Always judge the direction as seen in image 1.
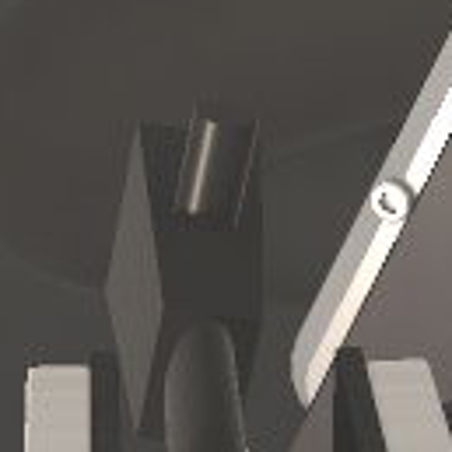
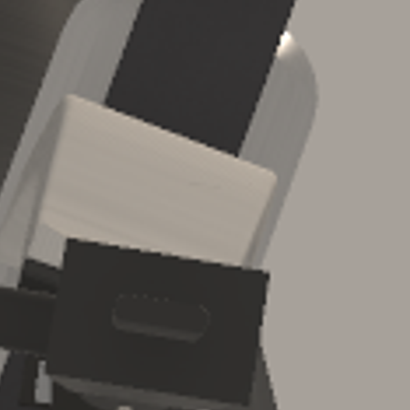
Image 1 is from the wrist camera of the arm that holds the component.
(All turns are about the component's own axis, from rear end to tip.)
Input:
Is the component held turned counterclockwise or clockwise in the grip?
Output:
Clockwise
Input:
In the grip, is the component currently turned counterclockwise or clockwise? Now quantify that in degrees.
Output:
Clockwise, 11 degrees
